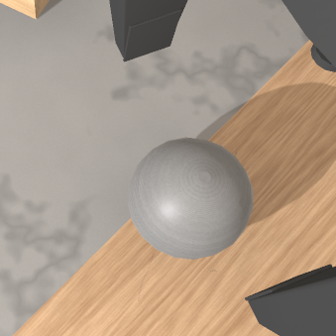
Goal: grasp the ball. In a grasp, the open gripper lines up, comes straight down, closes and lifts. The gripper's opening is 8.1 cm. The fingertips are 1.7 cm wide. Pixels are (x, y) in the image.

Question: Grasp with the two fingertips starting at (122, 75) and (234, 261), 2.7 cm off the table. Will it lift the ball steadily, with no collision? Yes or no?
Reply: Yes
